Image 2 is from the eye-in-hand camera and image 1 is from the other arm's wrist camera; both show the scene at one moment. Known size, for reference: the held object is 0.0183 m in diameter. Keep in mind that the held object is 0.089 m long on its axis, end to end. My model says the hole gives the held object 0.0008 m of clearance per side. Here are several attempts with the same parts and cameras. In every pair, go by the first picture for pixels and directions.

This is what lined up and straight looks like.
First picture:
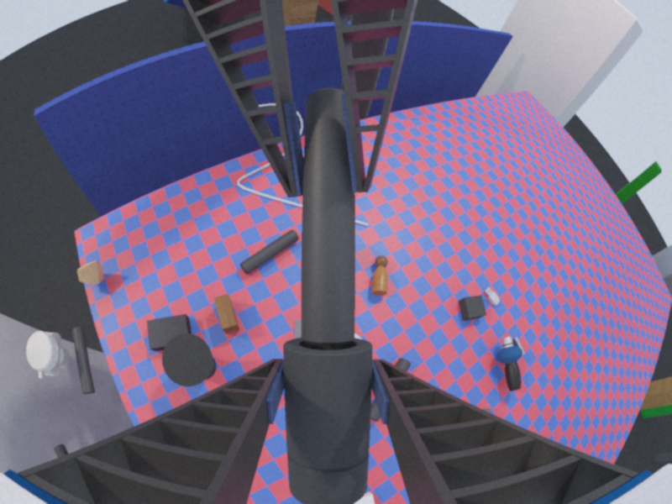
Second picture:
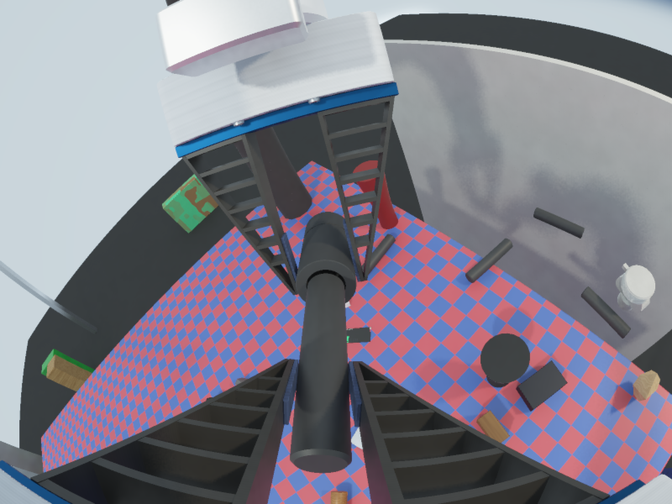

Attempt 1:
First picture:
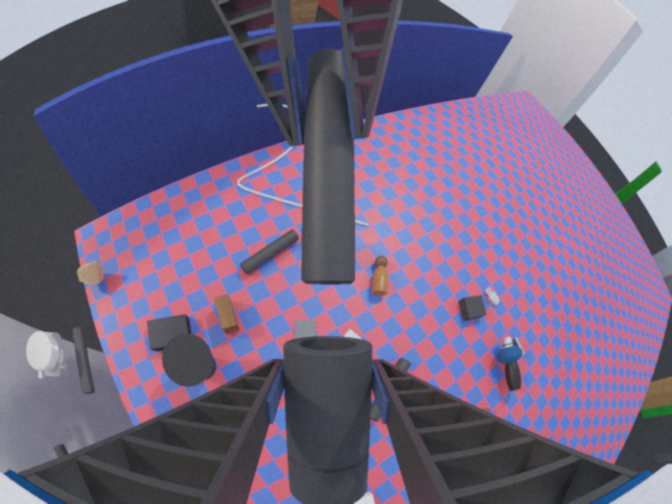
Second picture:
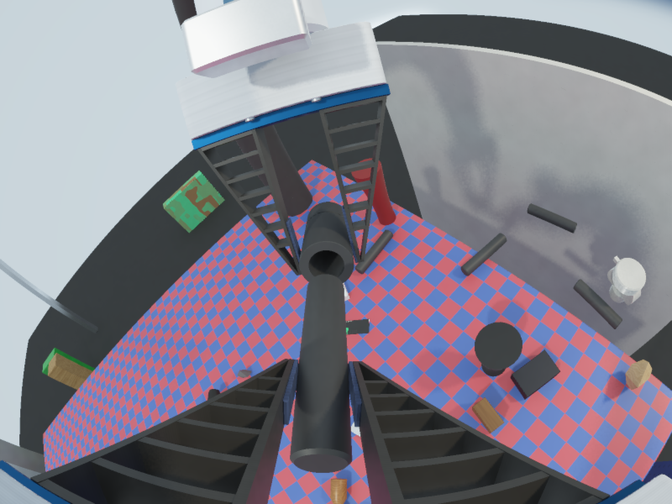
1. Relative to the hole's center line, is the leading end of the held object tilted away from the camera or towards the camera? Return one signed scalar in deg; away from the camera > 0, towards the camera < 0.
0

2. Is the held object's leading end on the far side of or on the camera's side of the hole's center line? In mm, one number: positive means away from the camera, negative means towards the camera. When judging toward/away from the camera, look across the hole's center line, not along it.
0.1
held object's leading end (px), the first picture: (328, 283)
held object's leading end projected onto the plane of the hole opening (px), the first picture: (328, 343)
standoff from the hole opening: 20.5 mm

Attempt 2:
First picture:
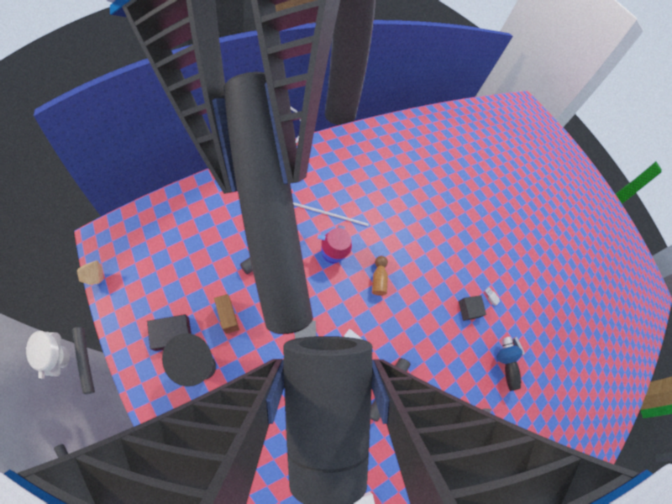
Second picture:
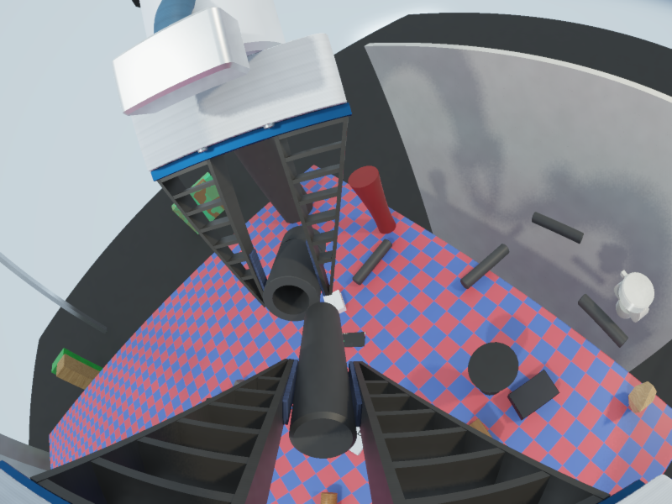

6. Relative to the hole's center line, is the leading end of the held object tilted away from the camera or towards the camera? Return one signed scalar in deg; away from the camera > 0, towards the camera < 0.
18

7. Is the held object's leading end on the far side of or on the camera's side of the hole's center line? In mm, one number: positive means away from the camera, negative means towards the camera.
11.9
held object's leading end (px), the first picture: (289, 324)
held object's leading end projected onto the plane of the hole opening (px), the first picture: (290, 337)
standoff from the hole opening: 4.9 mm
